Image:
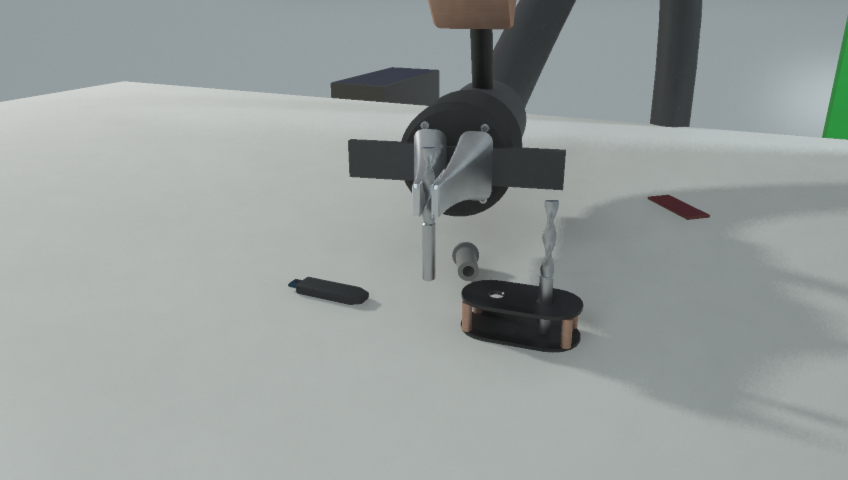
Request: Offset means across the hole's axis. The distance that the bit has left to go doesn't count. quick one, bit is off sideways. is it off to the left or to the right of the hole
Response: to the left

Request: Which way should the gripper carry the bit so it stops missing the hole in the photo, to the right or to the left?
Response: It should carry it to the right.

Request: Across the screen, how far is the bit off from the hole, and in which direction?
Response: 33.8 mm to the left

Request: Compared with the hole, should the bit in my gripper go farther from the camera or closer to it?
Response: It should go closer to the camera.

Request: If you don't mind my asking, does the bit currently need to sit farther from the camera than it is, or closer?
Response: closer
